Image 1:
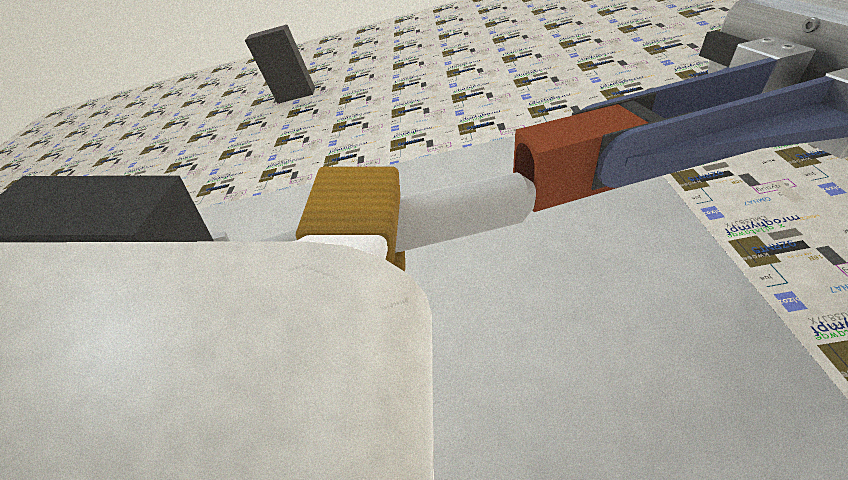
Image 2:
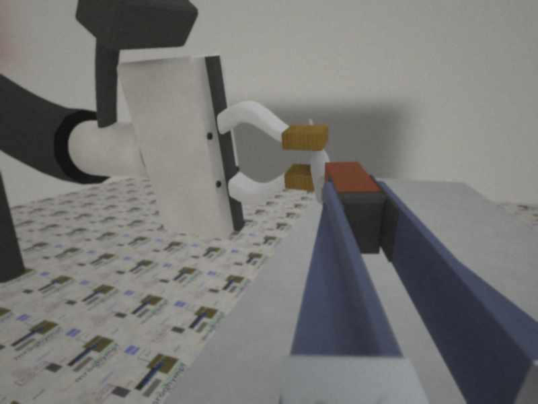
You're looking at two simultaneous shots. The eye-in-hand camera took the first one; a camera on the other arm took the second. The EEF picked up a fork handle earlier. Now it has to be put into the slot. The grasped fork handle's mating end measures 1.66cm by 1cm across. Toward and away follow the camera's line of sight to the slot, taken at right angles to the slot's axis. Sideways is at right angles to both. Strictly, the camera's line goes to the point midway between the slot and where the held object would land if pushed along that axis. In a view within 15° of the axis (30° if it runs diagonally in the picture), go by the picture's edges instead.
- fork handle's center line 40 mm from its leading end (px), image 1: (402, 224)
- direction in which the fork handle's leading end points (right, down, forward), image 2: [-0.06, 0.47, -0.88]
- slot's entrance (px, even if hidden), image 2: (340, 183)
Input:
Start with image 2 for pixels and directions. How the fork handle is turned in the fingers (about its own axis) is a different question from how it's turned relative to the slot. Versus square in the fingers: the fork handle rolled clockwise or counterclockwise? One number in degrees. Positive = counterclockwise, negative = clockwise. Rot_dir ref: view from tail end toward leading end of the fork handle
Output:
2
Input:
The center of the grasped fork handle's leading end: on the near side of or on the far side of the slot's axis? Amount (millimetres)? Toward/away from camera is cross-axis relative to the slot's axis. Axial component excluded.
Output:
far side, 2.8 mm
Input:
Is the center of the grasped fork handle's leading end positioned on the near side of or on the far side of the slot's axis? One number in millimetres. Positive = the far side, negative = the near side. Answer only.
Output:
2.8
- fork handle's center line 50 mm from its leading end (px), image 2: (317, 158)
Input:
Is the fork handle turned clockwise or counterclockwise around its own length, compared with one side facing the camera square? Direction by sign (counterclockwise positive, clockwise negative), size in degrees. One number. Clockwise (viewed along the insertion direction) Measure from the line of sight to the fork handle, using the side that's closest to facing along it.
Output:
16
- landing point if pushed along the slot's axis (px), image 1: (531, 195)
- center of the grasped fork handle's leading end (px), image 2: (327, 194)
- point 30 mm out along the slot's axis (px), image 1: (430, 196)
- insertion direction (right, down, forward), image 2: [-0.06, 0.40, -0.91]
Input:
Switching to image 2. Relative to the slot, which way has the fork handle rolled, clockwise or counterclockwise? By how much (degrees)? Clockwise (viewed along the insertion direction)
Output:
0°
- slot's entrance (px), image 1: (524, 171)
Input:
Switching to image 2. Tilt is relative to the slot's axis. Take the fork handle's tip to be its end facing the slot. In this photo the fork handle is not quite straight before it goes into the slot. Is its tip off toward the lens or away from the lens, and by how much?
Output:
Away from the lens, 4°
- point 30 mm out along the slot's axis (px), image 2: (331, 165)
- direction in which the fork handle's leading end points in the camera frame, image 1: [0.95, -0.22, 0.23]
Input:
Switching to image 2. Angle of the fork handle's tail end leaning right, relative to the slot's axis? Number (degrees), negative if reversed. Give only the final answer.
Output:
1
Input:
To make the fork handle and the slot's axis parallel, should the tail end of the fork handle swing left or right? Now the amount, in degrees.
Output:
left, 1°
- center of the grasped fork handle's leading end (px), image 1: (530, 195)
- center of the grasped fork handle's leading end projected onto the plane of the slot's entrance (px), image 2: (327, 194)
